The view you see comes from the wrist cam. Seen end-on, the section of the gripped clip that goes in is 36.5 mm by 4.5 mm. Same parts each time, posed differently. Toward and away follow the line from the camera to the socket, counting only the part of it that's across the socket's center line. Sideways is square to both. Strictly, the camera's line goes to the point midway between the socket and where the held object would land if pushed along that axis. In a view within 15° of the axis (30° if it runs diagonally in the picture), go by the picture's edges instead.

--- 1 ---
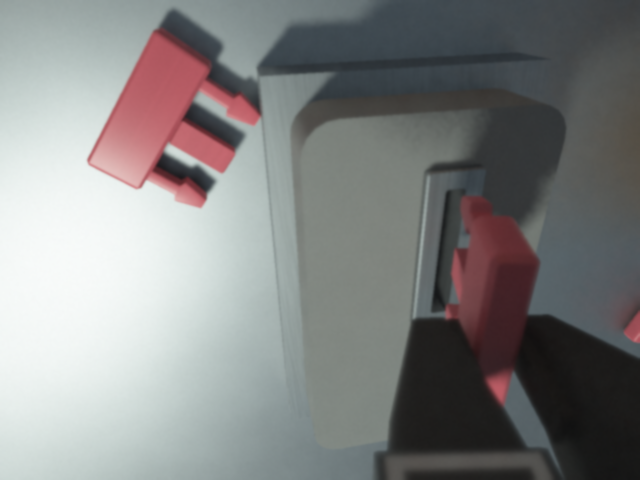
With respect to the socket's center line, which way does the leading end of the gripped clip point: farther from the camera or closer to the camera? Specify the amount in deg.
11° farther
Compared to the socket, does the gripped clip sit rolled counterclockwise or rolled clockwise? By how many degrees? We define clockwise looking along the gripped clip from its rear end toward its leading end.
0°
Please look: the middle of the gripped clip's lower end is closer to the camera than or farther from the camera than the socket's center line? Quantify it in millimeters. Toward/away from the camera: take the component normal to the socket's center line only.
3.2 mm closer
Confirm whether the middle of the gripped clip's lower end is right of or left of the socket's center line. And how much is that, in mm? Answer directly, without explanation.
2.2 mm right
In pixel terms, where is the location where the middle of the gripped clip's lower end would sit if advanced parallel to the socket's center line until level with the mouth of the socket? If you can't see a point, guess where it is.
(447, 242)

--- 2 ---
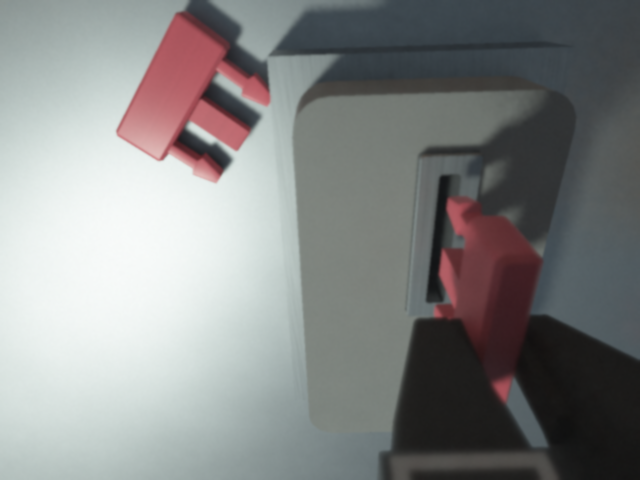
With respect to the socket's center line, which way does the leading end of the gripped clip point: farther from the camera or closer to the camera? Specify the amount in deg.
0°
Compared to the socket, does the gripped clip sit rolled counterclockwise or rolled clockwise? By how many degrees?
0°
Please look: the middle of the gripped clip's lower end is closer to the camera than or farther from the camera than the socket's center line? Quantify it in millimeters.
0.0 mm
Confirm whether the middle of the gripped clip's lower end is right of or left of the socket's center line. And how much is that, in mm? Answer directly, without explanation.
0.0 mm
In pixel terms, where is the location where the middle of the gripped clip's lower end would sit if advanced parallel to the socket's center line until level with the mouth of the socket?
(441, 244)

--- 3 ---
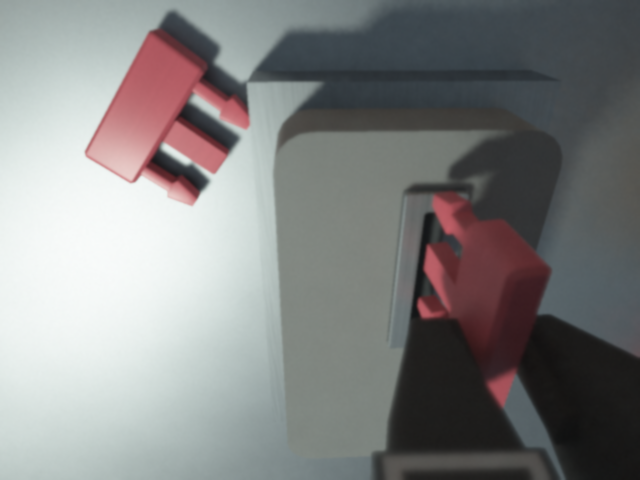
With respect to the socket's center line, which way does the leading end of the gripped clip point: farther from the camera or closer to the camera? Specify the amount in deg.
7° closer
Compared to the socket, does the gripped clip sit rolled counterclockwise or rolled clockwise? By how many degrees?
2° counterclockwise
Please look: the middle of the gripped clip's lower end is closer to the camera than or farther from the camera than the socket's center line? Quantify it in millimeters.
7.3 mm closer
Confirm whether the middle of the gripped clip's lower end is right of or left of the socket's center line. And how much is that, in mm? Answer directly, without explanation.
4.4 mm right
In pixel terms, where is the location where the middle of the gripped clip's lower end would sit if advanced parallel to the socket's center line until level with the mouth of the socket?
(431, 249)

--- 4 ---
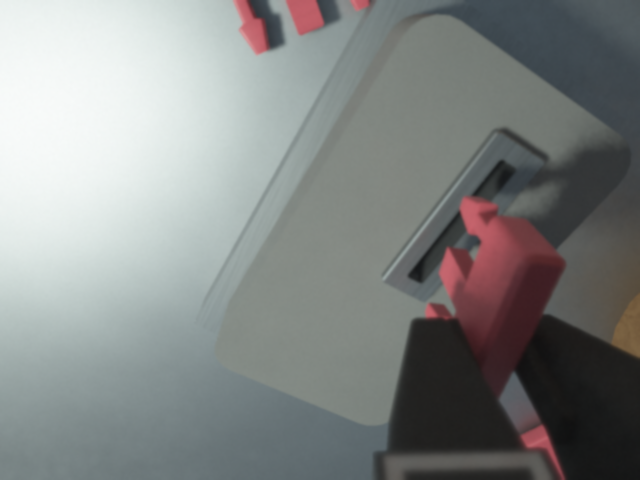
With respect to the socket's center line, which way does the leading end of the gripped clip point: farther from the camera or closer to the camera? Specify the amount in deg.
1° closer
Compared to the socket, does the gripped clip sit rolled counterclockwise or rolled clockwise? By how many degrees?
22° counterclockwise
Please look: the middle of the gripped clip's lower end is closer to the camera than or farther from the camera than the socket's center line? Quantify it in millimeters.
2.6 mm farther
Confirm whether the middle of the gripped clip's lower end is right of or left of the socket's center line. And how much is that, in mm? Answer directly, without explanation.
5.2 mm left
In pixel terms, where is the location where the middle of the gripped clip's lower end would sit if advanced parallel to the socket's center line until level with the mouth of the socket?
(443, 244)

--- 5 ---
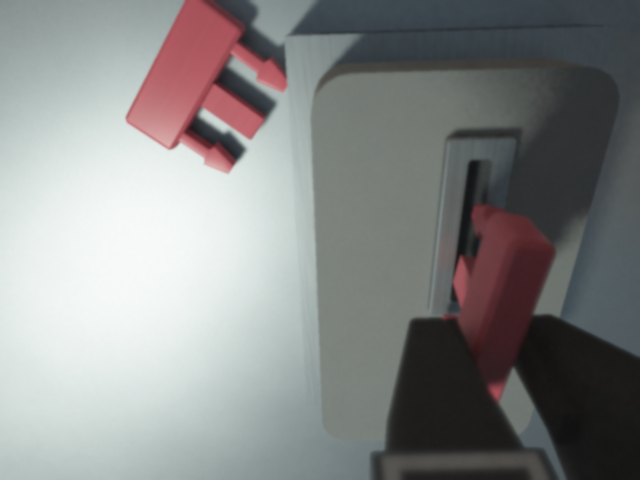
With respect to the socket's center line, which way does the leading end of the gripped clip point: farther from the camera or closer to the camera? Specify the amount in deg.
8° farther
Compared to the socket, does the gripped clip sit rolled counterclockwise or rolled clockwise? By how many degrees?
9° clockwise
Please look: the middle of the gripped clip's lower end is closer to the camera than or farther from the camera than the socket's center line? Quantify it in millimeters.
6.7 mm farther
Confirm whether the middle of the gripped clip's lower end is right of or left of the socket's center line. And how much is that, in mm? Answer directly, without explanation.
4.4 mm left
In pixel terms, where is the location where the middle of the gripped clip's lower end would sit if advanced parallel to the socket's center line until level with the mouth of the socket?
(464, 265)

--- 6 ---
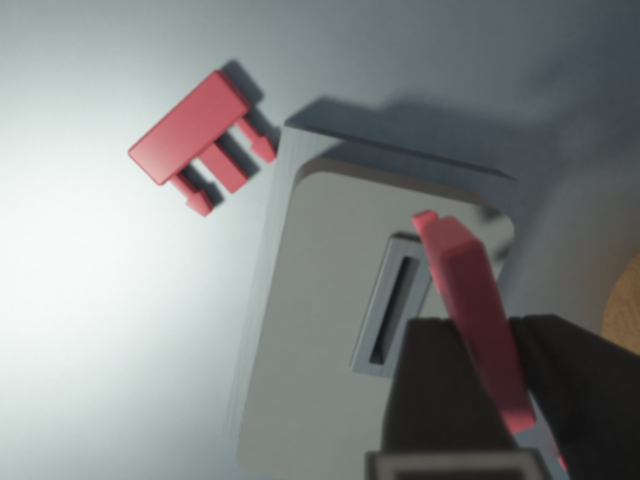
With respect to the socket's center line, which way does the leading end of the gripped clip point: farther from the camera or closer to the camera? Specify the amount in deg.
2° farther
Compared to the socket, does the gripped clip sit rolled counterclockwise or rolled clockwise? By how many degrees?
36° counterclockwise
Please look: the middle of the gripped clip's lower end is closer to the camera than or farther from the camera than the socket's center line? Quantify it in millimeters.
15.9 mm closer
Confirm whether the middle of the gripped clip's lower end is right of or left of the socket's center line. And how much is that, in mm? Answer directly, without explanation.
16.0 mm right
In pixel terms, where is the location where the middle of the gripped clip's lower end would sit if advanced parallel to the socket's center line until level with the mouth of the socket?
(422, 245)

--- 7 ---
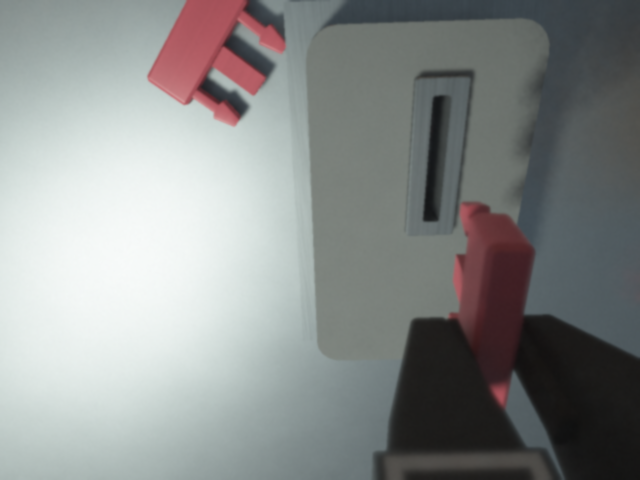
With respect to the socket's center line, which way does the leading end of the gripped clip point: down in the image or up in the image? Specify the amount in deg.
2° down
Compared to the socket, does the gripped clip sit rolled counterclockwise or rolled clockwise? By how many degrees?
0°
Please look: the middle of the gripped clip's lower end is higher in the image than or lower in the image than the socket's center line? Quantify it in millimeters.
16.3 mm lower
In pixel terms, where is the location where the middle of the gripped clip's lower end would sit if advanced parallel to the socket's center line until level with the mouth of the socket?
(432, 215)

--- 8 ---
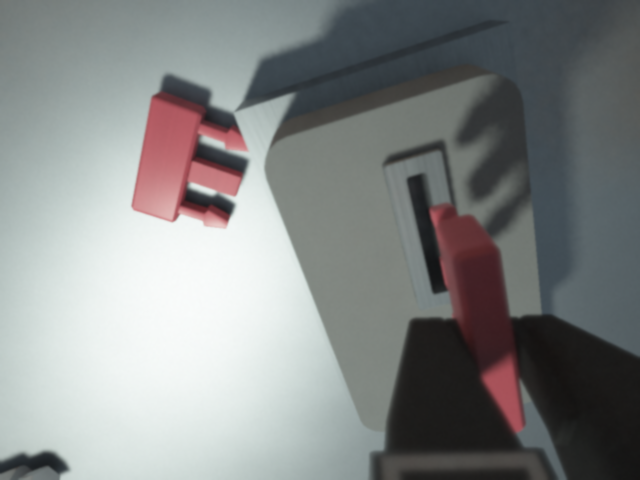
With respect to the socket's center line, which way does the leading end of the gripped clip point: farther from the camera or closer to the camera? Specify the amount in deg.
5° farther
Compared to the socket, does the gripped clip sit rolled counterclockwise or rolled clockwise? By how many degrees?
1° clockwise
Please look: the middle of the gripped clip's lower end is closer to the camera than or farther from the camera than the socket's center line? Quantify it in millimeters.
1.6 mm farther
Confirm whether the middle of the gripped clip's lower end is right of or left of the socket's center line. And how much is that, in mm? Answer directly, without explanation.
1.7 mm right
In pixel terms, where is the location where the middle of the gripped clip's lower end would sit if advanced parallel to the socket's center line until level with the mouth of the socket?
(438, 239)
